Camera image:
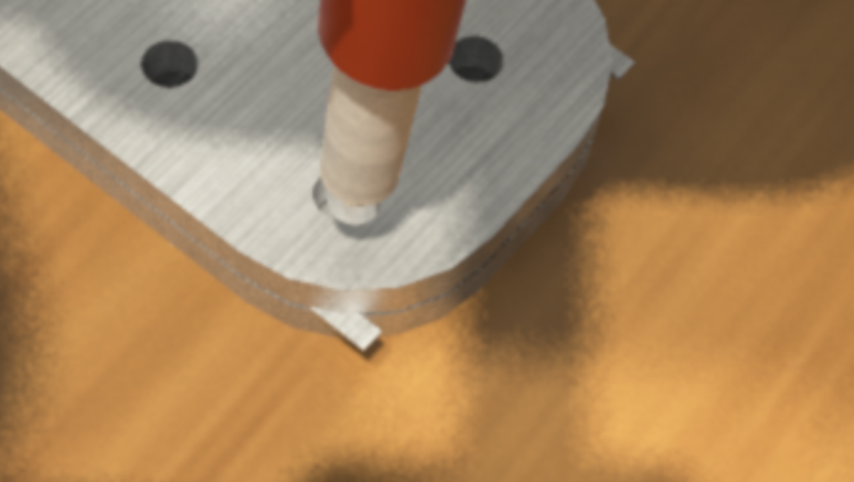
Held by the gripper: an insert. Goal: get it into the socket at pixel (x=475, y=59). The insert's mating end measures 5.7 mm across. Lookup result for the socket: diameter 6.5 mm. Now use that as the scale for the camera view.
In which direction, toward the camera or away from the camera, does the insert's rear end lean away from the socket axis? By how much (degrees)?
1° toward

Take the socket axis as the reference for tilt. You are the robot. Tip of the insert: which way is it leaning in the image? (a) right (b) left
b

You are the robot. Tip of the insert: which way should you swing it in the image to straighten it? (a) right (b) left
a

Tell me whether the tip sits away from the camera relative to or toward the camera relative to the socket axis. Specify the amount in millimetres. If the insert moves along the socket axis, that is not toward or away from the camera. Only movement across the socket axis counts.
24 mm toward

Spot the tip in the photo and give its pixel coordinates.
(353, 202)

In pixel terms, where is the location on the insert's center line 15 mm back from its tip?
(370, 114)

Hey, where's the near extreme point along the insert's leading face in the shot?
(350, 225)

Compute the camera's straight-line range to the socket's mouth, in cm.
15.9 cm

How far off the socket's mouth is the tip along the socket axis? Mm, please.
5 mm

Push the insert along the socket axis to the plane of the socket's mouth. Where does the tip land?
(352, 229)
